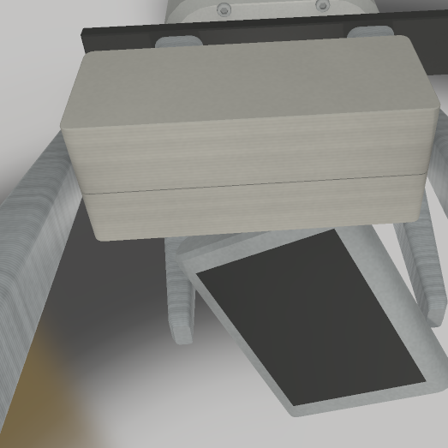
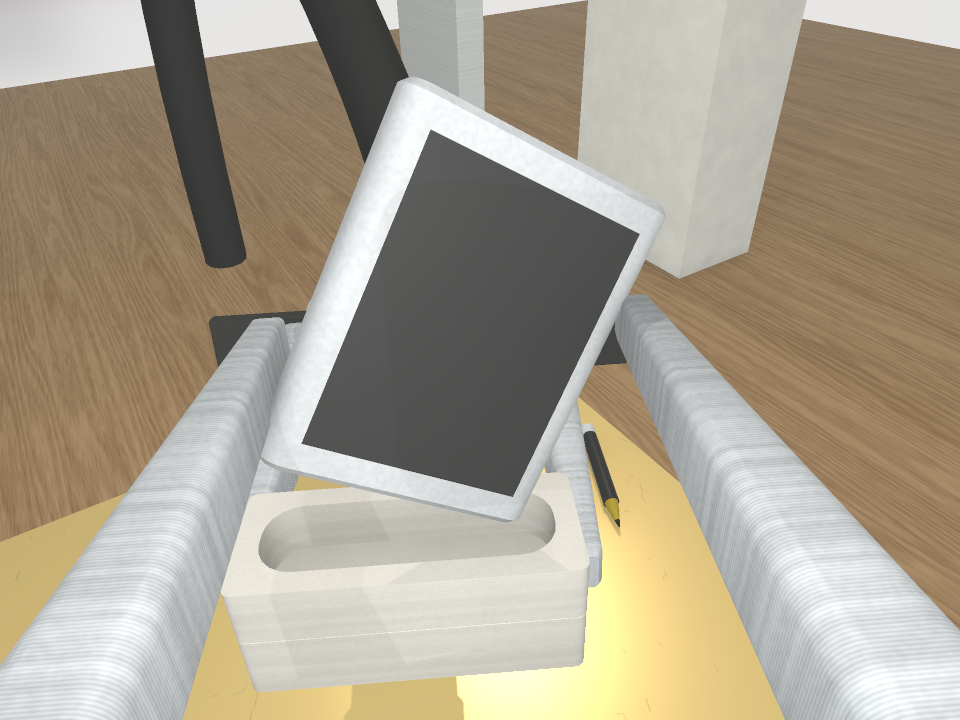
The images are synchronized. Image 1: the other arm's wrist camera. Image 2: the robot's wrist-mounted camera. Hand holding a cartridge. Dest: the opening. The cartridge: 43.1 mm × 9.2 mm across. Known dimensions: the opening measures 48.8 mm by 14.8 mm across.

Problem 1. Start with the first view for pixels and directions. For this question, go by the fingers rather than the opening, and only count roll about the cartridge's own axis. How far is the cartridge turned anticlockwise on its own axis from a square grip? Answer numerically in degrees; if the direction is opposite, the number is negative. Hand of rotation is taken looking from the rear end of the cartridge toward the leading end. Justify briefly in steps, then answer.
Across its leading end, its midline runs from (178, 247) to (341, 189)
Square in the fingers, that would run from (171, 265) to (341, 173)
So it's rolled about 19° anticlockwise
So: 19

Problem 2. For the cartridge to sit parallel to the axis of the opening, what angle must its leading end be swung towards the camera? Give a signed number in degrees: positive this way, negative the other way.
19

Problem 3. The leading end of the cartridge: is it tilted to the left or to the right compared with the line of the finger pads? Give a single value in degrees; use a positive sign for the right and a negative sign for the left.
-27

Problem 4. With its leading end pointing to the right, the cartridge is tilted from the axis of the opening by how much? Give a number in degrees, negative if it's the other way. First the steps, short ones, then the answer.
Leading end at (254, 220)
50 mm back along its center line: (361, 382)
If it were straight, that would be at (262, 354)
The difference has a component of 91.3 px to the right
At about 4.0 px/mm, that's 91.3 / 4.0 = 22.8 mm
Its rear end leans asin(22.8 / 50) = 27° that way, so its leading end points to the left
So: -27

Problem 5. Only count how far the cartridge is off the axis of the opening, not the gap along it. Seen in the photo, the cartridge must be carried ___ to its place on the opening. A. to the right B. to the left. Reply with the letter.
A

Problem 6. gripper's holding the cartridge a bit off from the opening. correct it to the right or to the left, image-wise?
to the right

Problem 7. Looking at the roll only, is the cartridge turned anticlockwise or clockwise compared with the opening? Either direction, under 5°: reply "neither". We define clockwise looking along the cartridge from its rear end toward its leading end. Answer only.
Anticlockwise

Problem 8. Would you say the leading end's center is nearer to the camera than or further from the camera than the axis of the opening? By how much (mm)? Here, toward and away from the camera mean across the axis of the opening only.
4.3 mm further

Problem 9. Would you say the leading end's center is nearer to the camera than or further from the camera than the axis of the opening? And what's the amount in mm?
4.3 mm further
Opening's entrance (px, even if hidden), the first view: (256, 187)
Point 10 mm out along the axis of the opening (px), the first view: (258, 224)
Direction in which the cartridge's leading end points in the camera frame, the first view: [-0.49, -0.79, -0.35]
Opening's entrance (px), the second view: (408, 528)
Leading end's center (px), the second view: (394, 486)
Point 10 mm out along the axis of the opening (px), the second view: (402, 483)
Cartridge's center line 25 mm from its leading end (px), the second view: (460, 337)
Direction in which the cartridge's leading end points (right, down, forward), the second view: [-0.41, 0.90, 0.18]
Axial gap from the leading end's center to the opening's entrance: 13.2 mm
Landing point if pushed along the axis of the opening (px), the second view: (402, 548)
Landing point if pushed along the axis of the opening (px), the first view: (251, 172)

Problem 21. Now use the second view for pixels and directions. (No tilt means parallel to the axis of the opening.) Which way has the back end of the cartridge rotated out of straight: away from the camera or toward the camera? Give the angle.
Away from the camera, 15°

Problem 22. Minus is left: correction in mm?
1.4 mm
